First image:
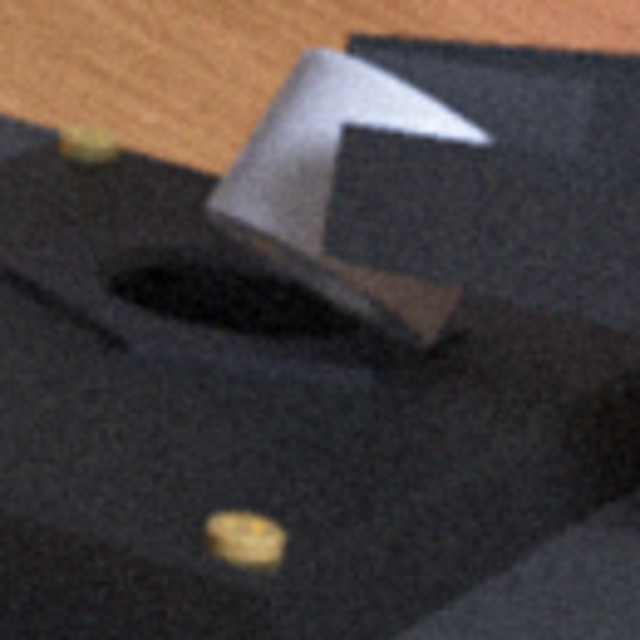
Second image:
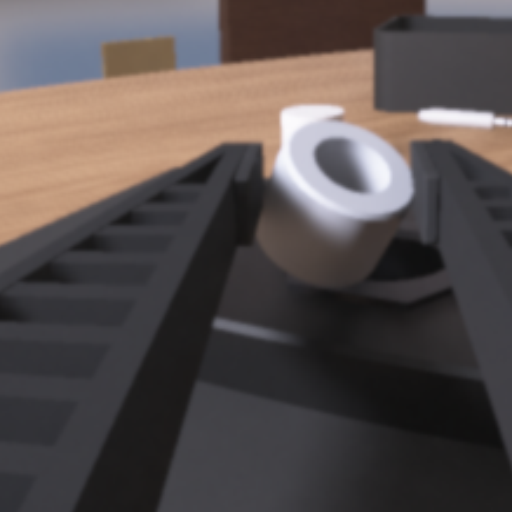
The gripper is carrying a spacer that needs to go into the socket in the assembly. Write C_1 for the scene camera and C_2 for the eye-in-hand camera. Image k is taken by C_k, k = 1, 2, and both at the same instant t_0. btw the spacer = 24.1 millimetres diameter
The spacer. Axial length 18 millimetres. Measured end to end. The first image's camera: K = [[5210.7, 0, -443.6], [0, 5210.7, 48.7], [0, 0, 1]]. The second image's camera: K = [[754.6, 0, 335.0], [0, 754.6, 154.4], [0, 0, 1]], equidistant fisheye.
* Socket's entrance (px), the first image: (236, 291)
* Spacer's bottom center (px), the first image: (315, 277)
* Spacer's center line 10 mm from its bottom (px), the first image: (372, 186)
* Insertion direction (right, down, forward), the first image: [-0.12, 0.96, 0.26]
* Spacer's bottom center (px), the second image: (316, 235)
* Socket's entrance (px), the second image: (384, 252)
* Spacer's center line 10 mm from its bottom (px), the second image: (335, 197)
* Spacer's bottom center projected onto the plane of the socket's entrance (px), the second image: (317, 267)
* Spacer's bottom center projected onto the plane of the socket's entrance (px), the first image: (305, 343)
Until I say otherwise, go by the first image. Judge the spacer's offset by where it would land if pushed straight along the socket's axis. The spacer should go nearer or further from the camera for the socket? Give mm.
Further, 12.8 mm.
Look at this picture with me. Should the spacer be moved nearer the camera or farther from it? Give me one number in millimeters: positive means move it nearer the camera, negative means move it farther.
-12.8 mm
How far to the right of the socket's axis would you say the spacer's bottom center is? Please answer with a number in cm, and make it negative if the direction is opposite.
0.70
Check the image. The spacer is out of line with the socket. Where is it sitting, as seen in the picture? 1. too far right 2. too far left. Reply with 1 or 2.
1
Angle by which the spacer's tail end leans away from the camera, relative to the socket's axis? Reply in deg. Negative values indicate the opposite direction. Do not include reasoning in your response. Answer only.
23.2
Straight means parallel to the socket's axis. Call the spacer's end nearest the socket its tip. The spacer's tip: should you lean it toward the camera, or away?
away
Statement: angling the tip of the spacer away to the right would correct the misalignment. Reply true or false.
true
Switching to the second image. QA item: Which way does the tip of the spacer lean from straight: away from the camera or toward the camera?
The tip leans 24.1° away from the camera.
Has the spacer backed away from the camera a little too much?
No
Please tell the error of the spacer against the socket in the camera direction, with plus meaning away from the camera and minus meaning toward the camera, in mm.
-7.1 mm
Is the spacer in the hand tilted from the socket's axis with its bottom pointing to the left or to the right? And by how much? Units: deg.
21.5° left
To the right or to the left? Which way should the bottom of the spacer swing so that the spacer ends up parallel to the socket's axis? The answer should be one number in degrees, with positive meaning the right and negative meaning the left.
21.5
